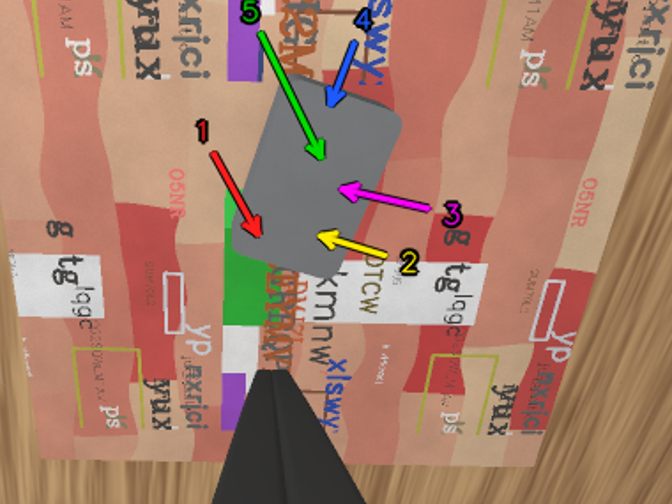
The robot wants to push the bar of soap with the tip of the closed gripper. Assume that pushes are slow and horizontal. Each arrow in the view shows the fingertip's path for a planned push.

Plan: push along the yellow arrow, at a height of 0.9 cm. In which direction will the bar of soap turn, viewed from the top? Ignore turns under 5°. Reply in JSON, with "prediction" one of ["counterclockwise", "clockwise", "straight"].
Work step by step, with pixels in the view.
The push goes from (385, 255) to (320, 235).
In the view, it goes mostly left.
The center of mass is at (309, 179).
The push's line passes below the center of mass.
Pushing left, below the center of mass, turns it clockwise.
Answer: {"prediction": "clockwise"}
